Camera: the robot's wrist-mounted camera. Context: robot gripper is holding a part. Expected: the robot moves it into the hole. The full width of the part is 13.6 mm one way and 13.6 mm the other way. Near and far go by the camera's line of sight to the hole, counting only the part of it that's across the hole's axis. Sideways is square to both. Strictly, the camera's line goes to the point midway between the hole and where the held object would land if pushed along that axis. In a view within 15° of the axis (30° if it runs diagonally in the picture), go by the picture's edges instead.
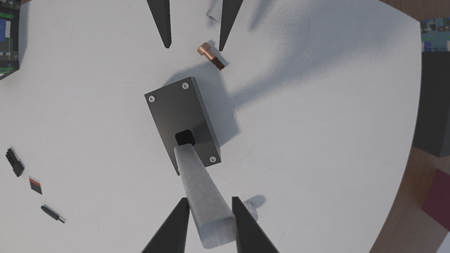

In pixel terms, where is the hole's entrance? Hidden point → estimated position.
[185, 139]
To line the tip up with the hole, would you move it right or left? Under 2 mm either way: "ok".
left
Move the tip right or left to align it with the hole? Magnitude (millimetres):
left, 3.5 mm
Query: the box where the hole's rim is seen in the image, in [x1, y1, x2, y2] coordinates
[174, 128, 196, 150]
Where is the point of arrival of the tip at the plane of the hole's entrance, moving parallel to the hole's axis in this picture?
[187, 145]
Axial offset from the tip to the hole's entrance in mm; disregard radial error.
19.1 mm
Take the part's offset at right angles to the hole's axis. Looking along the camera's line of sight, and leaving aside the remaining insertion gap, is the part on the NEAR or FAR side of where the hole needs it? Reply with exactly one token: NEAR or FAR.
FAR
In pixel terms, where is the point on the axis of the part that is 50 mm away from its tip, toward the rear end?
[198, 187]
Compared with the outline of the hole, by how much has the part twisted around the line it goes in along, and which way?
Clockwise, 10.9°.
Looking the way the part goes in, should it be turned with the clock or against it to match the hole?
Against it
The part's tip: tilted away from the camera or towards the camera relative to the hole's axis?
away
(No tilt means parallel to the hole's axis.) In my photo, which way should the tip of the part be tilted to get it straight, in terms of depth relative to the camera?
Toward the camera
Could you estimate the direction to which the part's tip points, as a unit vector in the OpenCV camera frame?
[-0.32, -0.21, 0.92]
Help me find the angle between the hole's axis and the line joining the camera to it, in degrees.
19.0°
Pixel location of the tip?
[184, 153]
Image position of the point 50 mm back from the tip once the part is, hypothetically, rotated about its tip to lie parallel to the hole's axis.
[171, 190]
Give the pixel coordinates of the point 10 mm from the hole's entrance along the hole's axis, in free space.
[183, 143]
